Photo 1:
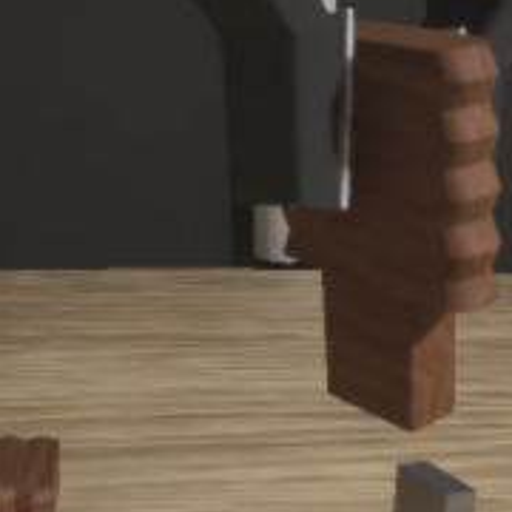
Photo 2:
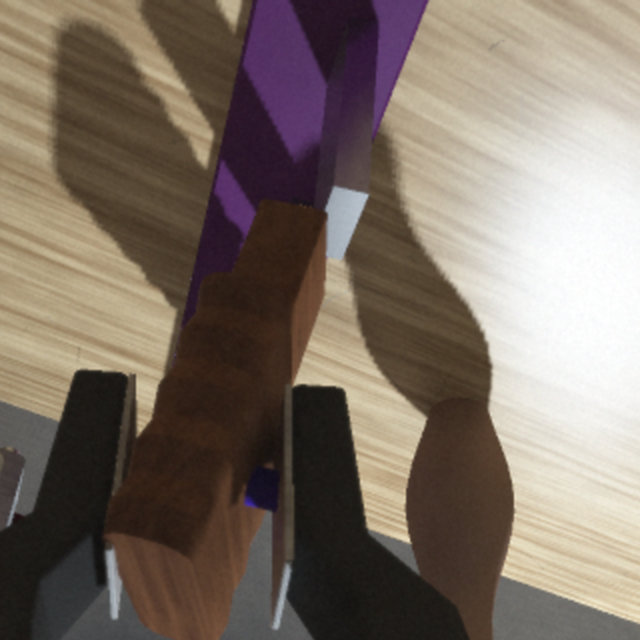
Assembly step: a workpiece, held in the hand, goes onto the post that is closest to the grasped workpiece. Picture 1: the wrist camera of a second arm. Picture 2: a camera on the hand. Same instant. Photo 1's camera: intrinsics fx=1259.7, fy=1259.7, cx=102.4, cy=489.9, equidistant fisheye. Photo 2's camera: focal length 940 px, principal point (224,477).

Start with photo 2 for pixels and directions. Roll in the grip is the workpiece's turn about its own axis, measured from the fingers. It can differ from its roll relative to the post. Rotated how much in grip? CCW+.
+7.3°
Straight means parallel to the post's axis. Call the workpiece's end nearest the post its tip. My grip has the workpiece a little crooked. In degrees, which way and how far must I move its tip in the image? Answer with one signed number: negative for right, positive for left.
11.3°
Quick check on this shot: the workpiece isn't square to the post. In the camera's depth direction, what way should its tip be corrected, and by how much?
Away from the camera, 4.7°
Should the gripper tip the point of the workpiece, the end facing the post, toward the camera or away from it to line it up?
Away from it
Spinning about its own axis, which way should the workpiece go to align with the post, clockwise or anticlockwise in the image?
It should go clockwise.
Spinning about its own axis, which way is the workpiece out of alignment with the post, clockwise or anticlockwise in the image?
It's out anticlockwise.
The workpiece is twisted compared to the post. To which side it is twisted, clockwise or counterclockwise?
Counterclockwise
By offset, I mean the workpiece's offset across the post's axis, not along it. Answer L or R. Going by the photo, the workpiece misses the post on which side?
L
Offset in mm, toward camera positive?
6 mm
